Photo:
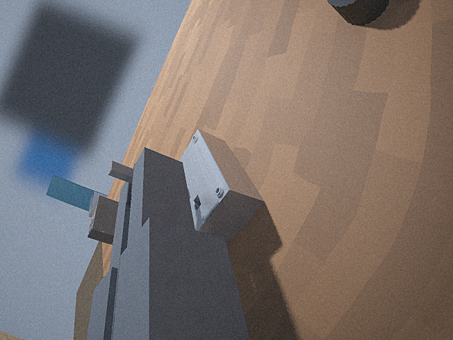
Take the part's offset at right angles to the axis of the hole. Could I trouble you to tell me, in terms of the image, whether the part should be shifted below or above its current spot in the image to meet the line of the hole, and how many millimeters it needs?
Below, 2.4 mm
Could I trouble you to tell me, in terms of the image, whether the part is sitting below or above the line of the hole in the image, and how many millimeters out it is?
Above, 2.4 mm
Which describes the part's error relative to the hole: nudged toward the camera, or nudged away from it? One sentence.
It's nudged away from the camera.
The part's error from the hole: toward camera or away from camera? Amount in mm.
Away from camera, 3.4 mm.
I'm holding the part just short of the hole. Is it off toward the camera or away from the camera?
It's off away from the camera.
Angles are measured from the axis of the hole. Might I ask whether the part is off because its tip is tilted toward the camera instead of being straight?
No
